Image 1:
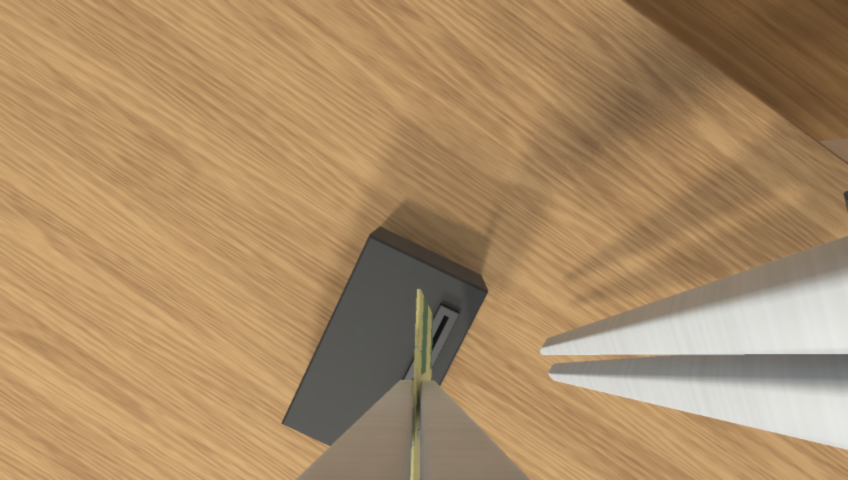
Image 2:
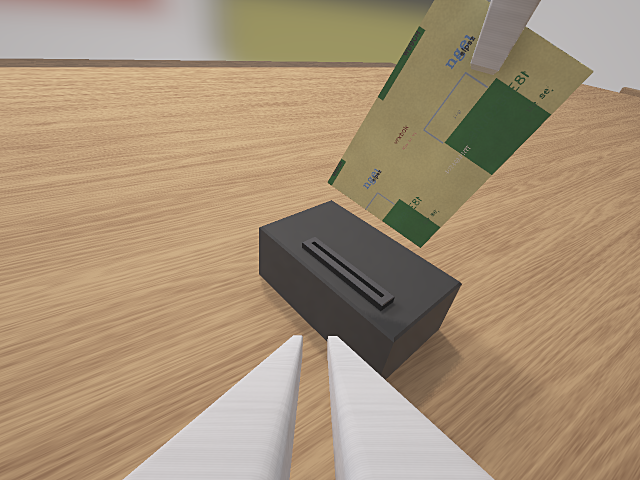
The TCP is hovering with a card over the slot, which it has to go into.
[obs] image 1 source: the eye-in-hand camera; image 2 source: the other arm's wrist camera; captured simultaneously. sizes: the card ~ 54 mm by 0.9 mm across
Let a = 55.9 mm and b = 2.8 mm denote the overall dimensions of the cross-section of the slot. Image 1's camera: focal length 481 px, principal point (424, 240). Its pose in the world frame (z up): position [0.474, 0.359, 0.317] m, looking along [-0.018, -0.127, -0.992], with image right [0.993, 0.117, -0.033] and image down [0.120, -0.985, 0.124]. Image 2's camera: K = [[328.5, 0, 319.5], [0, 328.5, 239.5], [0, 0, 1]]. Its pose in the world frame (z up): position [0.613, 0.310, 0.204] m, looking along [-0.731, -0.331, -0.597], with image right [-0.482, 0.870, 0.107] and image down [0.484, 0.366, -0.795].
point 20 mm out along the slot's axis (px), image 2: (350, 239)
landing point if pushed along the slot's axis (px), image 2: (358, 277)
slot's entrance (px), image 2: (345, 267)
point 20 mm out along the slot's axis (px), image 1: (421, 380)
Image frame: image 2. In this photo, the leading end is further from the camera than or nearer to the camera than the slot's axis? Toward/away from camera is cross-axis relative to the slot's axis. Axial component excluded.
nearer
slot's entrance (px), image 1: (422, 364)
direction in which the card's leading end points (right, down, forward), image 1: [0.06, 0.23, 0.97]
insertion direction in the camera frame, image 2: [-0.11, 0.79, 0.60]
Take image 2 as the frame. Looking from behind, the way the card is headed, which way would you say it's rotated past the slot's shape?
Counterclockwise.
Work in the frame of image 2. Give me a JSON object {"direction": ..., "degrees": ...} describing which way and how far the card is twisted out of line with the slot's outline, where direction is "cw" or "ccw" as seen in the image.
{"direction": "ccw", "degrees": 25}
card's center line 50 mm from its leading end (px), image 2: (443, 123)
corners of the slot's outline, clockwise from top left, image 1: (444, 314), (449, 317), (401, 412), (396, 409)
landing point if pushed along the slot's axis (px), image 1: (431, 346)
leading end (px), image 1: (430, 380)
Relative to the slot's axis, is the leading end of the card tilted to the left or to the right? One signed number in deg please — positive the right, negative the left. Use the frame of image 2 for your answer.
-20
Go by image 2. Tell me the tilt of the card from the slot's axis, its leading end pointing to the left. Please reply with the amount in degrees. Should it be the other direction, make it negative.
20
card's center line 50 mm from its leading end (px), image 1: (423, 387)
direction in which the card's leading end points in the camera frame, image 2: [-0.43, 0.65, 0.62]
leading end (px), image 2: (373, 214)
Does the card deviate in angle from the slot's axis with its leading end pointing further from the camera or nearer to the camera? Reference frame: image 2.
further
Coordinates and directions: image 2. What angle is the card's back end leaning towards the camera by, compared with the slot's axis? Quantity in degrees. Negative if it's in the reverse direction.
2
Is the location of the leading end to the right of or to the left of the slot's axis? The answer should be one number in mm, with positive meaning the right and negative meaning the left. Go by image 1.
3.9
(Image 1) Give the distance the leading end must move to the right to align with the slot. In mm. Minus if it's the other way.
-3.9
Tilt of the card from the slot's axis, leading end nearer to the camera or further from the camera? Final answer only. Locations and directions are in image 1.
further
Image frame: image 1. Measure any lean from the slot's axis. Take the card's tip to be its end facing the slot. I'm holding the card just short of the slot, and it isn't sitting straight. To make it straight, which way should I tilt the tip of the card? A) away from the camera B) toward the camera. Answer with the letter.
B
